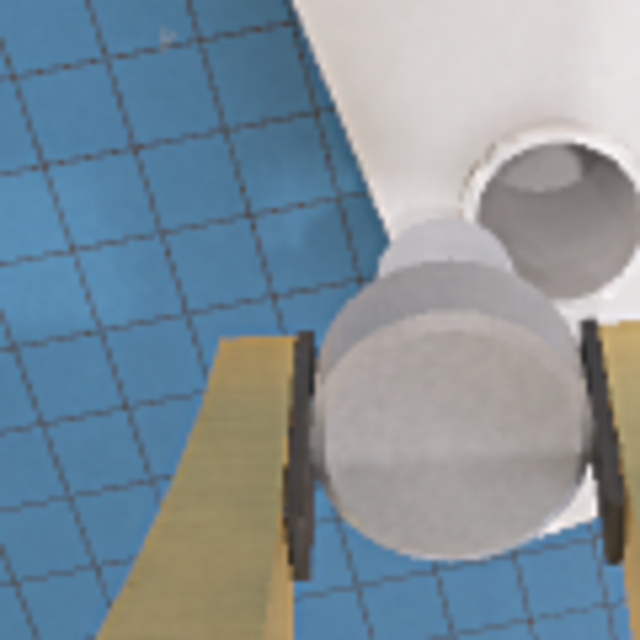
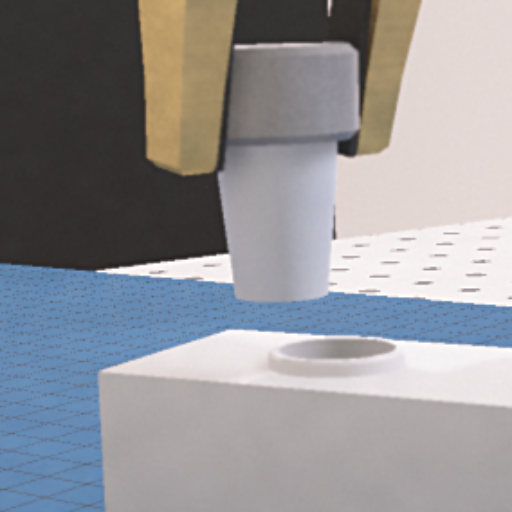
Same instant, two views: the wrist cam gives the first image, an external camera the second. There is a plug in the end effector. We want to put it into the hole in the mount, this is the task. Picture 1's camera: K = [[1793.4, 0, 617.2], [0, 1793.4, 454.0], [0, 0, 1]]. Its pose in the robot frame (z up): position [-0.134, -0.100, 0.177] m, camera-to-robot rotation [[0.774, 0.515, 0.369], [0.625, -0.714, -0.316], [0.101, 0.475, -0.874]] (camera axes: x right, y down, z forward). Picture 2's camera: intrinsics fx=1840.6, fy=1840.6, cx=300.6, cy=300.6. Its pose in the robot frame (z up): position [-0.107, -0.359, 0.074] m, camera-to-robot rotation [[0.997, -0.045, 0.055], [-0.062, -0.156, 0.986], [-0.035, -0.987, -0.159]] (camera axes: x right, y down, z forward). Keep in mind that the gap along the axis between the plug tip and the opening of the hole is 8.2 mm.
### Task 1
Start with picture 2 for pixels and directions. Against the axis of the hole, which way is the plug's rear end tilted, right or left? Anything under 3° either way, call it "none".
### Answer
none
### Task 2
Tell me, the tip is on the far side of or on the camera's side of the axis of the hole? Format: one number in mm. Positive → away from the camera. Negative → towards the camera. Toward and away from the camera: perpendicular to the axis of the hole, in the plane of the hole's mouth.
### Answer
-8
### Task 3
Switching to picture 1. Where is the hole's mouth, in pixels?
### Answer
[560, 223]
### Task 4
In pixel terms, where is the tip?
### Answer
[445, 280]
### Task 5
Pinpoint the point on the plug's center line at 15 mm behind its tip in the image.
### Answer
[449, 358]
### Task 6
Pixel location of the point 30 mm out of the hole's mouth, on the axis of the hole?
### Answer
[590, 374]
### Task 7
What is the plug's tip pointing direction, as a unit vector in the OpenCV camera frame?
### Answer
[-0.10, -0.48, 0.87]
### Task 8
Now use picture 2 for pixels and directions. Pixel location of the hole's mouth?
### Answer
[337, 348]
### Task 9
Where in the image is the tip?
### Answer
[281, 294]
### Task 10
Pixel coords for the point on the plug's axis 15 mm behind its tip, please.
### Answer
[277, 167]
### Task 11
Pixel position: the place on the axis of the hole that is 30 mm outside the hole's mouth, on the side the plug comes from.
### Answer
[329, 103]
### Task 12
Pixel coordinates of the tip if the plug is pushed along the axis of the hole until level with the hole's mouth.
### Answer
[284, 362]
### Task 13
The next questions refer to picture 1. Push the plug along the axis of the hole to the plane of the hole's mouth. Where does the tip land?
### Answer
[444, 243]
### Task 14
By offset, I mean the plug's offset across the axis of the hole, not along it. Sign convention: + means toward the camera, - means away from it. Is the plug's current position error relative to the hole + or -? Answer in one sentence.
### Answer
The error is -.
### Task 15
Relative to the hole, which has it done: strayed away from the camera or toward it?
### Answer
away
